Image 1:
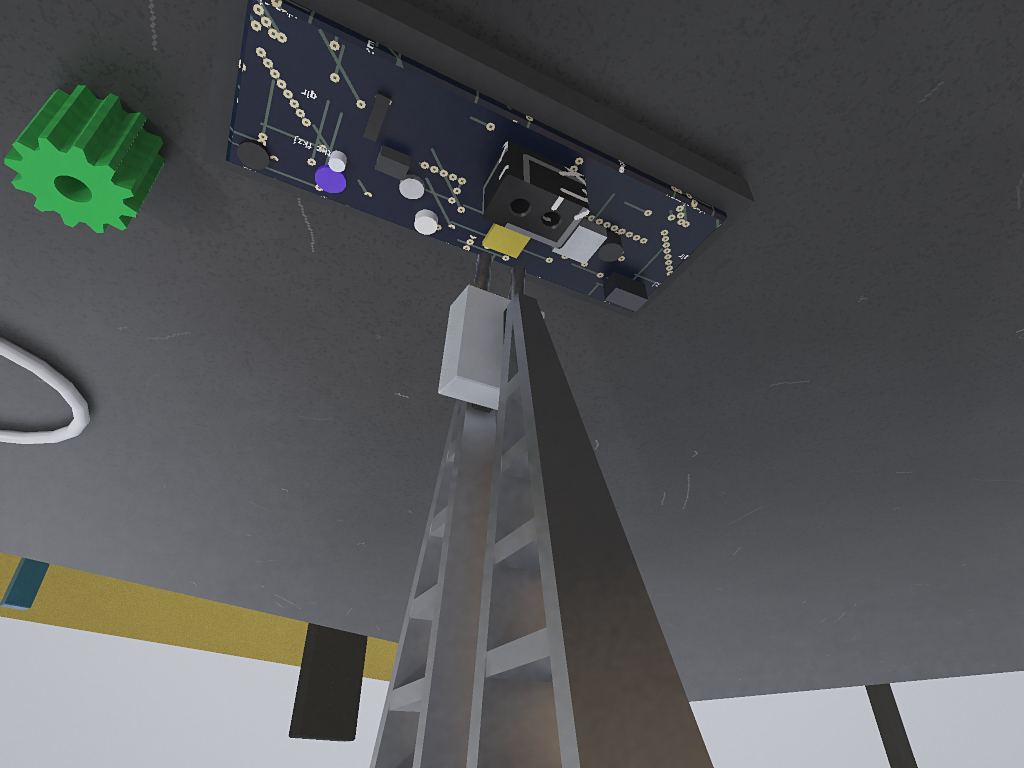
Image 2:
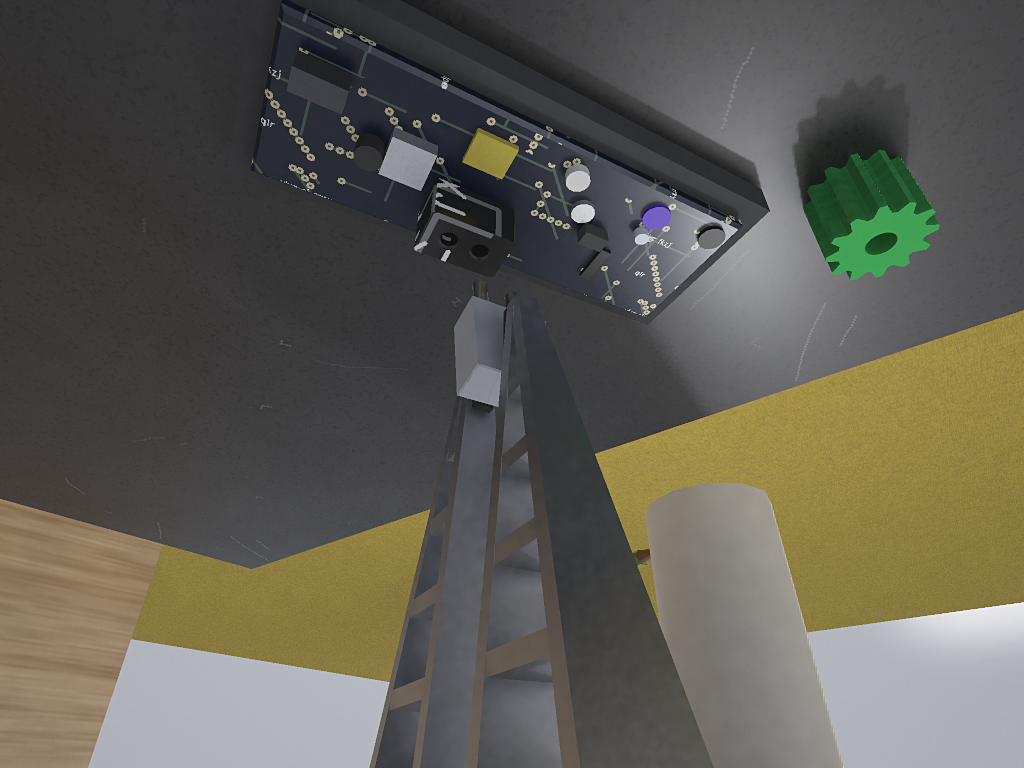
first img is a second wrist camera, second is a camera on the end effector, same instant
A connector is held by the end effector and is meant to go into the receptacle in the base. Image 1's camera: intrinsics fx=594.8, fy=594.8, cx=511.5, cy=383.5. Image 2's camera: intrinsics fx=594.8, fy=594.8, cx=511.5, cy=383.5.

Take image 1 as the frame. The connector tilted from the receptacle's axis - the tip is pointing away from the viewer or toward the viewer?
toward
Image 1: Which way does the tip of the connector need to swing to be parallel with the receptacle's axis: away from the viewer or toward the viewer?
away
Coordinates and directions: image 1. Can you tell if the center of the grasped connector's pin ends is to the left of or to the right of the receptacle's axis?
left
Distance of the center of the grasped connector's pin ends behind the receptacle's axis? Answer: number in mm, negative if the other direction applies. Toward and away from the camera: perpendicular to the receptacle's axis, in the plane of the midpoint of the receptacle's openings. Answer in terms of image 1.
0
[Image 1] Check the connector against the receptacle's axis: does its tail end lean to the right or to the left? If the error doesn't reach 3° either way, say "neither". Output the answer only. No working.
left
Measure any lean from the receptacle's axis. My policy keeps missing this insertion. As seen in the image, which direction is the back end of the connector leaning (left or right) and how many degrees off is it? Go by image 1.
Left, 5 degrees
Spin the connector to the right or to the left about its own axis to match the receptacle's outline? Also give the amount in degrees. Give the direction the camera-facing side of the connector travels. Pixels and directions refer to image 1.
left, 1°
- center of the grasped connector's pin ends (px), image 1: (502, 263)
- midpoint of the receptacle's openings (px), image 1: (535, 214)
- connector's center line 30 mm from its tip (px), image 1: (488, 391)
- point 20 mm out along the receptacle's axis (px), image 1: (538, 277)
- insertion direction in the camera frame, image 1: [-0.01, -0.82, 0.57]
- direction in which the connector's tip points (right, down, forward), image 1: [0.08, -0.90, 0.43]
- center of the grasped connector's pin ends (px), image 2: (495, 291)
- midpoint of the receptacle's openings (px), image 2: (464, 246)
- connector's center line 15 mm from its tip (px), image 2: (501, 335)
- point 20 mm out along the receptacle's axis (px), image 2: (461, 309)
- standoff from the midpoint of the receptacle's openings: 15 mm
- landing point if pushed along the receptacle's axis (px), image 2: (496, 244)
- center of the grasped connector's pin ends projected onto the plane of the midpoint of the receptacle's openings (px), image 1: (502, 216)
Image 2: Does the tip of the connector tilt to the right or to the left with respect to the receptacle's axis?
left
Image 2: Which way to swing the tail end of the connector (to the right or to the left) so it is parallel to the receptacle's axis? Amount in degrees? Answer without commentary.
left, 4°
